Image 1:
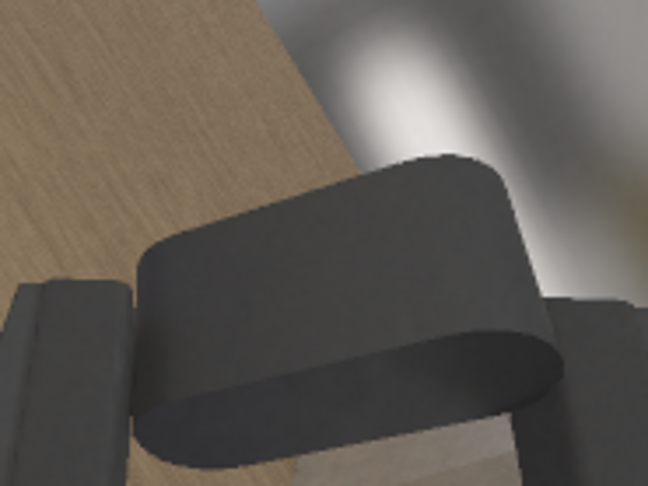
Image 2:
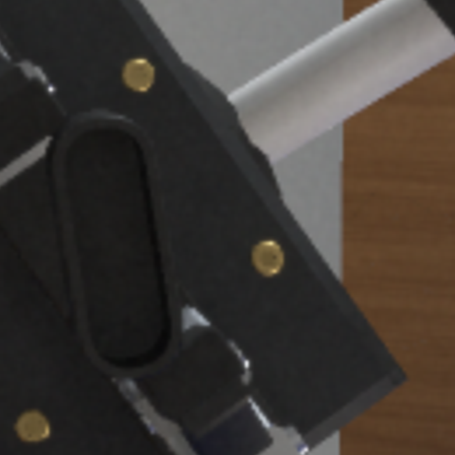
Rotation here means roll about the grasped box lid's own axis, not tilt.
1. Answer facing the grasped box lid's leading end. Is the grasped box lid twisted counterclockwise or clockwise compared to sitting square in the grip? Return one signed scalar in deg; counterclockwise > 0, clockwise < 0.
-26
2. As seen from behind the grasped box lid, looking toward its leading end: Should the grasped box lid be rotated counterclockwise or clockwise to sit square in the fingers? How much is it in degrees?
26° clockwise
